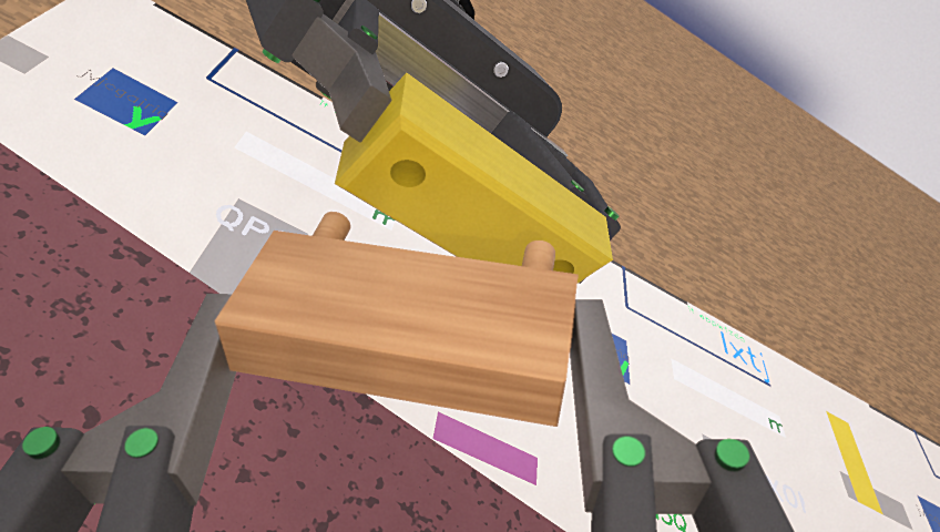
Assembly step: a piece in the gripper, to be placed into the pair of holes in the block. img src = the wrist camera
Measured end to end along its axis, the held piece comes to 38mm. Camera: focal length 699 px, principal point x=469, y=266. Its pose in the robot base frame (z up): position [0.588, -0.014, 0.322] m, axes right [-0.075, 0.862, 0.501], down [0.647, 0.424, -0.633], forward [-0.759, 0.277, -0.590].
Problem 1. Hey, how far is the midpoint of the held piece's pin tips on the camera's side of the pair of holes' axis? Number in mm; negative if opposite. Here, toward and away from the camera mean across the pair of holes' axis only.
1.7

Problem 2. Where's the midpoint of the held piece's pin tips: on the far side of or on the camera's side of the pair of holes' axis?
Camera's side
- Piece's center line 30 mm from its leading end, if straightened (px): x=428, y=354

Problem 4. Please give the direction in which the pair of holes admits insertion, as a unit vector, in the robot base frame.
[-0.99, -0.11, 0.08]

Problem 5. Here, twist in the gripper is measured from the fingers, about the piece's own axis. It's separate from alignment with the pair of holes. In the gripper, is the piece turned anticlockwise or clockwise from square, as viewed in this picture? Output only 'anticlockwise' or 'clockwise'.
clockwise
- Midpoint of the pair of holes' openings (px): x=488, y=225

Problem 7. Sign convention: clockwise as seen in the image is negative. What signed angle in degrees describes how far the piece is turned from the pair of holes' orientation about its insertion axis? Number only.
40

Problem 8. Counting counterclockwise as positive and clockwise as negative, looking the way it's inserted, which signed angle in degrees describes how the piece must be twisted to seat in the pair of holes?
-40°
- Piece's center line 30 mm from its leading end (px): x=399, y=340
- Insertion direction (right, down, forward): [0.02, -0.73, 0.68]
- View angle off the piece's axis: 41 degrees

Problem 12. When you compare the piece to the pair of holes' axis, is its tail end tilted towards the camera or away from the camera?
Towards

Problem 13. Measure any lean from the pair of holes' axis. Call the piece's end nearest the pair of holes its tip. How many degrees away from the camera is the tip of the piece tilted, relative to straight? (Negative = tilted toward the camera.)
6°

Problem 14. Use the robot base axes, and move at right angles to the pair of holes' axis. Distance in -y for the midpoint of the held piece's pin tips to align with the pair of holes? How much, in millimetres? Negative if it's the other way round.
-10.2
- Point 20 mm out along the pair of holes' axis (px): x=488, y=296

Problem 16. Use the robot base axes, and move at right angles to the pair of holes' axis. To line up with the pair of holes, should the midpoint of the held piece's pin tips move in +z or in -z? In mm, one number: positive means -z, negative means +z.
-3.5

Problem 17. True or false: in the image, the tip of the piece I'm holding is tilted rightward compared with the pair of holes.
True

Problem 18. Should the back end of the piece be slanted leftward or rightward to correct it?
It should be slanted rightward.

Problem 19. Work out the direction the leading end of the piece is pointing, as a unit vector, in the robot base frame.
[-0.99, 0.09, 0.07]
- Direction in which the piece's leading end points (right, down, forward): [0.19, -0.64, 0.74]

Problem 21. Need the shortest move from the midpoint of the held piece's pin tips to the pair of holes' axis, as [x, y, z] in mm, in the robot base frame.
[-0.8, 10.2, 3.5]
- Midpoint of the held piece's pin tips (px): x=437, y=235
